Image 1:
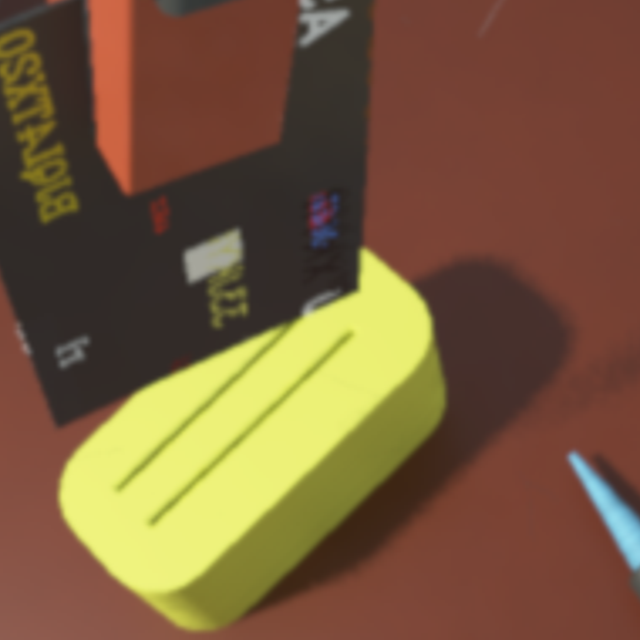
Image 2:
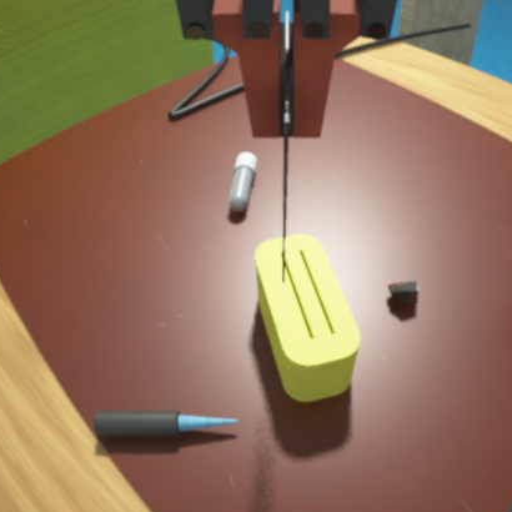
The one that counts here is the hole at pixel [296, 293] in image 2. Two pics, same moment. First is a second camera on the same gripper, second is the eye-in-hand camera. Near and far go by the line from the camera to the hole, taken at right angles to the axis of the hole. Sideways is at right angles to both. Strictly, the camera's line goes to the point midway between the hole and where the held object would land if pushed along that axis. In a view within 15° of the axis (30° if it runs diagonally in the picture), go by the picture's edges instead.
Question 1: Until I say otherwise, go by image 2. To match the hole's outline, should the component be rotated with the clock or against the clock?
against
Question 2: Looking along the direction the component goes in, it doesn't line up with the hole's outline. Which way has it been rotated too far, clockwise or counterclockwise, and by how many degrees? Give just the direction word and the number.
clockwise 15.0
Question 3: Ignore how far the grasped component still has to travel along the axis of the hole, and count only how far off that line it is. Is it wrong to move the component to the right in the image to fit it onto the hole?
No
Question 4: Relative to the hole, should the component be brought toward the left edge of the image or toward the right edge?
It should be brought toward the right edge.
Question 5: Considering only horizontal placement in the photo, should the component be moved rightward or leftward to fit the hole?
It should be moved rightward.
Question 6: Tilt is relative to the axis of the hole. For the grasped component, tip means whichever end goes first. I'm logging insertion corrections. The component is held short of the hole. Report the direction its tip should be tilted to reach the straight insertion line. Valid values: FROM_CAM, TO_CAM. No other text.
TO_CAM
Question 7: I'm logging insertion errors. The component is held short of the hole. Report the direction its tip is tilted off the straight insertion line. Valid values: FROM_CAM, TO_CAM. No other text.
FROM_CAM
